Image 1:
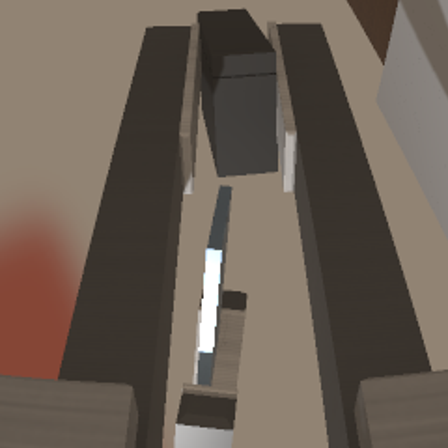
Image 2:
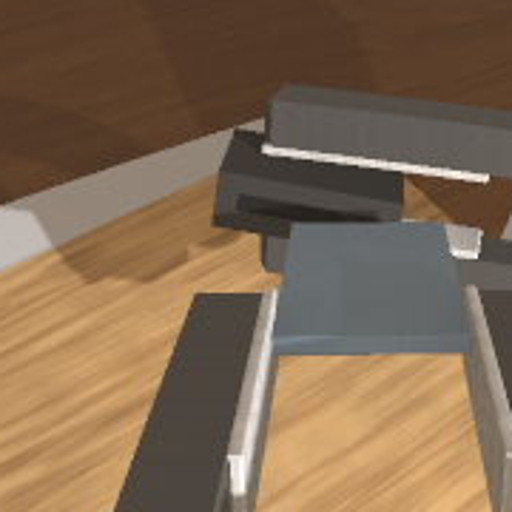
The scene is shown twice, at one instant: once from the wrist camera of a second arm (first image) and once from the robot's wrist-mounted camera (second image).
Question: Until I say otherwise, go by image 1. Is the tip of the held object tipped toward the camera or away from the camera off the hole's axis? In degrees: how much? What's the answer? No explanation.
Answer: away, 0.6°
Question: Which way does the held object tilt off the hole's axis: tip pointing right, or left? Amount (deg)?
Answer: right, 6.4°
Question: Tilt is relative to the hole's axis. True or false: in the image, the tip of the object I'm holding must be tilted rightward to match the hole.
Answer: False
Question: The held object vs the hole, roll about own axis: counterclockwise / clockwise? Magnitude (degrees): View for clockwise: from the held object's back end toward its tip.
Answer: counterclockwise, 11.5°
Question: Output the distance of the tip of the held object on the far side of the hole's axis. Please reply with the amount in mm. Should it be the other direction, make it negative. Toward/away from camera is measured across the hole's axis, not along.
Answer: -11.3
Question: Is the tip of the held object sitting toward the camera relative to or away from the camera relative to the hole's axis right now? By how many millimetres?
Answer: toward, 11.3 mm
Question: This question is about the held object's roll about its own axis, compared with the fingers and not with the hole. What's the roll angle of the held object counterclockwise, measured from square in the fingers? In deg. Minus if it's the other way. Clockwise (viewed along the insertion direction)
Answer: 0.0
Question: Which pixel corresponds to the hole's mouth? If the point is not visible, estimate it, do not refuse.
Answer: (235, 138)
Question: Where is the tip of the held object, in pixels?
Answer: (220, 214)
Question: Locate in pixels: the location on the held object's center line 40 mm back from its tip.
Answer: (208, 358)
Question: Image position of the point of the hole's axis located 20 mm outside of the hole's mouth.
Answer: (238, 218)
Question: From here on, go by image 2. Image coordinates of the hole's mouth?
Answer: (306, 215)
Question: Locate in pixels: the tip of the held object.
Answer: (368, 230)
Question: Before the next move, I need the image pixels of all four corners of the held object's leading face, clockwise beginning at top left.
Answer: (292, 223), (443, 221), (443, 236), (292, 238)
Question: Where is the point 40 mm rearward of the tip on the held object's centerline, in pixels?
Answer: (370, 326)
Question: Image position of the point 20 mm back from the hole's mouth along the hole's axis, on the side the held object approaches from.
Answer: (298, 264)
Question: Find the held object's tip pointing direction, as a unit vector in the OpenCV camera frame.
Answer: [0.03, -0.38, 0.92]
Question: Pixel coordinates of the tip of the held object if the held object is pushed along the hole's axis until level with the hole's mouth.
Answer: (368, 202)
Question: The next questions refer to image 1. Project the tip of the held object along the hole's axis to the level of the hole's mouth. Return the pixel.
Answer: (218, 162)
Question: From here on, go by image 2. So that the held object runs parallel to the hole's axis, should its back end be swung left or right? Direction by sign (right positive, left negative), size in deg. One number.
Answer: -0.5
